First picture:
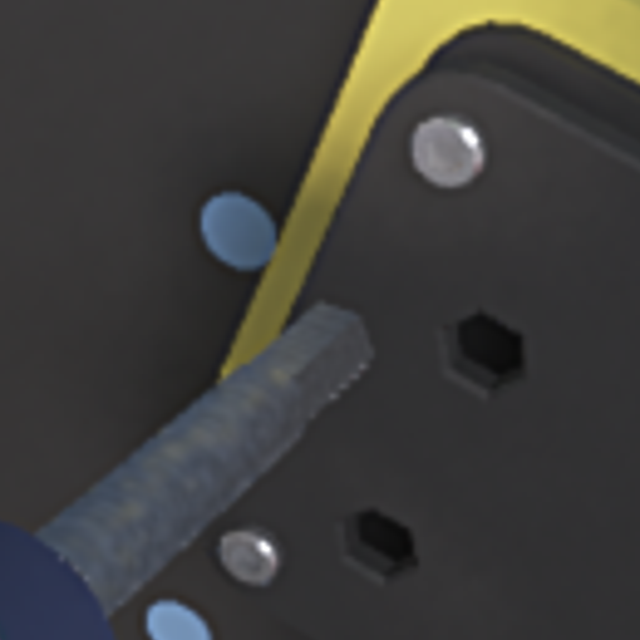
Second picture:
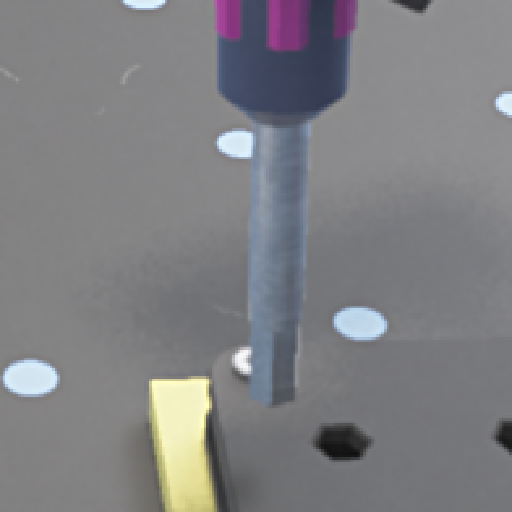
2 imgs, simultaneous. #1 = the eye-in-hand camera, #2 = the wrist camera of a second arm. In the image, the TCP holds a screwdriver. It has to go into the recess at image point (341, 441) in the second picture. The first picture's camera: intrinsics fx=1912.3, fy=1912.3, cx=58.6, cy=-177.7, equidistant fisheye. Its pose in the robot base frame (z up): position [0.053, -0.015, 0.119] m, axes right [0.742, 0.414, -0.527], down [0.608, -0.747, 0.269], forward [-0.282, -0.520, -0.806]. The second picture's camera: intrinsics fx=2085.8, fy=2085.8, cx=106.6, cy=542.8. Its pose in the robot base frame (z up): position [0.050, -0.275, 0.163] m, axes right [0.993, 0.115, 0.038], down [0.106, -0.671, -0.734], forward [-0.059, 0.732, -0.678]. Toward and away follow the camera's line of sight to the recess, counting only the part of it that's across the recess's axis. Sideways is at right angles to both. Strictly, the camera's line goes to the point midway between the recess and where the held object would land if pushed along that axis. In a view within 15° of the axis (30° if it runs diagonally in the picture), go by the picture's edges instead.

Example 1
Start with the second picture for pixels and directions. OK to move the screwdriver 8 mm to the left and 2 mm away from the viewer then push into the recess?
Not yet. That move goes the wrong way. Swing the screwdriver's tail end 4 deg to the right and 3 deg toward the viewer, pivoting on its tip. Roll it 16 deg clockwise, as seen from its tail end. Move the screwdriver 8 mm to the right and 2 mm away from the viewer. Then slide it straight in.
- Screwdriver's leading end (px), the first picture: (336, 340)
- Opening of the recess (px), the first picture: (482, 355)
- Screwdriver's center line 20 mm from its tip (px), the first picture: (182, 479)
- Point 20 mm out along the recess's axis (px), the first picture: (361, 520)
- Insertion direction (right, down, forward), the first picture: [0.53, -0.27, 0.81]
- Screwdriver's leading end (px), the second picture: (273, 394)
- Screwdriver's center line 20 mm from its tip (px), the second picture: (277, 235)
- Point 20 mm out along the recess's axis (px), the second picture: (363, 296)
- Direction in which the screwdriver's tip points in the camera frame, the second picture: [0.03, 0.78, 0.63]
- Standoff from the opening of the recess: 7 mm
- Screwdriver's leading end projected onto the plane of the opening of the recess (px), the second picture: (267, 442)
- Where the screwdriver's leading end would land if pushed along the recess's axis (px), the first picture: (378, 290)
